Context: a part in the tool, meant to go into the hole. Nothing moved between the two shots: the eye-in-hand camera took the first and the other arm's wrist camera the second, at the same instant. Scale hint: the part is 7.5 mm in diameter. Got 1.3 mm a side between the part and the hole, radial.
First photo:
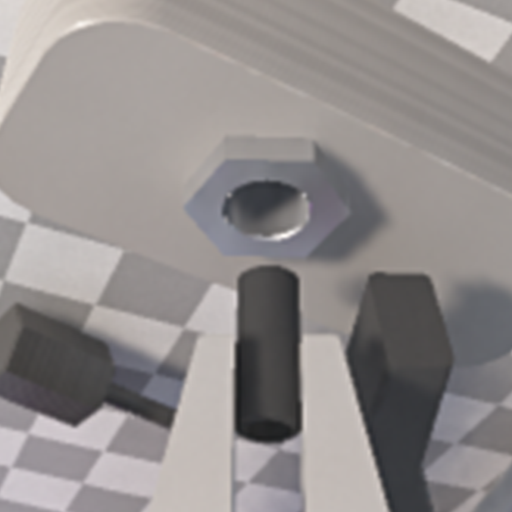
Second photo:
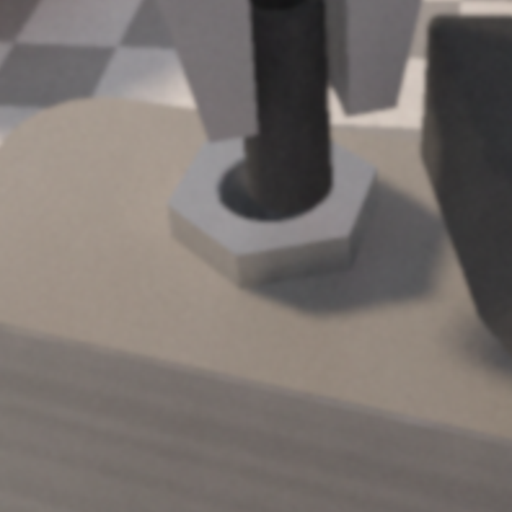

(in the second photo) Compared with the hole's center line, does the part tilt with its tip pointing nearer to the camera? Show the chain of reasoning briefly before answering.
If it were straight, the part would be seen about 53° from end-on
It's seen about 49° from end-on
Its back end leans 53 - 49 = 4° nearer to the camera, so its tip points further from the camera
Final answer: no
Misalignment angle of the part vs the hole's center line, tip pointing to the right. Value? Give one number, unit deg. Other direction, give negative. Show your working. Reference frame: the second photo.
Tip at [289, 182]
10 mm back along its center line: [283, 87]
If it were straight, that would be at [280, 82]
The difference has a component of 2.5 px to the right
At about 12.11 px/mm, that's 2.5 / 12.11 = 0.2 mm
Its back end leans asin(0.2 / 10) = 1° that way, so its tip points to the left
Final answer: -1
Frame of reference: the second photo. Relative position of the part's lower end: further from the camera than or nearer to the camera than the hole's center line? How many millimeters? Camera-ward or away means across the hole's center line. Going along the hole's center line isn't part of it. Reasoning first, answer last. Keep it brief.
The second photo: tip at [289, 182], hole at [272, 185]
The first photo: tip at [268, 282], hole at [266, 210]
Let g be the gap along the axis, d the offset away from the second photo's camera, and s the offset to the right in the second photo
s ≈ 1.5 mm
In the second photo it looks 0.1 mm out along the axis: 0.8 g + 0.6 d = 0.1
In the first photo it looks 8.5 mm out along the axis: 0.75 g - 0.65 d + 0.12 s = 8.5
Solving: g = 5.2 mm, d = -6.8 mm
Final answer: 6.8 mm nearer
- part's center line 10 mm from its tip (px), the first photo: [268, 356]
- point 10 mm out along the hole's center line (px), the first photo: [265, 278]
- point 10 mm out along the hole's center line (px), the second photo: [263, 92]
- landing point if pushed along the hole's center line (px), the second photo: [294, 232]
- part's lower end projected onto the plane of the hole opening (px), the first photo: [268, 248]
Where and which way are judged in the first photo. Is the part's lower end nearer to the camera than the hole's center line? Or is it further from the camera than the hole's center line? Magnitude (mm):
6.9 mm further
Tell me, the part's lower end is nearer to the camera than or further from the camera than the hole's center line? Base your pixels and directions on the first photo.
further
